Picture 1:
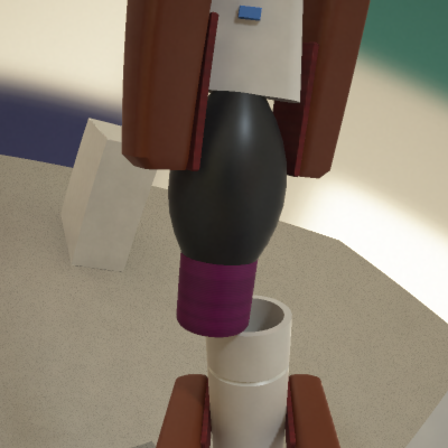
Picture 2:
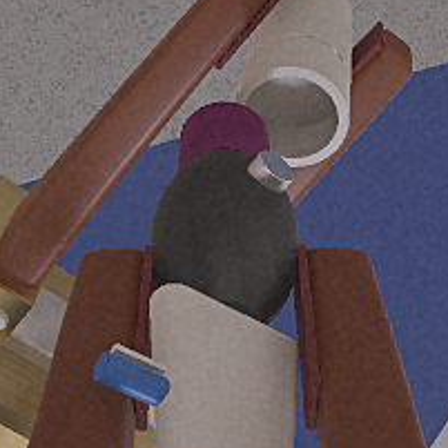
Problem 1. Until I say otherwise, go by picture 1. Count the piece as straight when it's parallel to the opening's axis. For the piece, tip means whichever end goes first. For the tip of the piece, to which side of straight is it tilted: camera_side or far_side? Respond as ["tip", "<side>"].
["tip", "camera_side"]

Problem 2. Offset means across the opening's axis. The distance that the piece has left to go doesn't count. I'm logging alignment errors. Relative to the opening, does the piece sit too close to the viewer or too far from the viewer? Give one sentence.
It sits too close to the viewer.

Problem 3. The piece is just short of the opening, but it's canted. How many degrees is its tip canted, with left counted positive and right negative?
+7°

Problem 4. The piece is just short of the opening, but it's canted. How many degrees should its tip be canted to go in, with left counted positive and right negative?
-7°

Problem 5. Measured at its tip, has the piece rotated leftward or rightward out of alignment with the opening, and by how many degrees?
Leftward, 7°

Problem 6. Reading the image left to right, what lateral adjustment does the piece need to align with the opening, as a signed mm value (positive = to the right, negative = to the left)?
+5.5 mm
